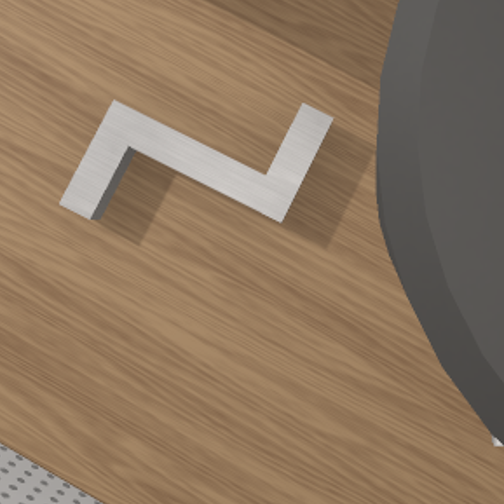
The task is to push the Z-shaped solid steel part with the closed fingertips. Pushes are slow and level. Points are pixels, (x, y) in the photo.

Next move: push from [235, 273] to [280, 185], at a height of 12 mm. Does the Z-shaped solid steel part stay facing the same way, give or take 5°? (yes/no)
no
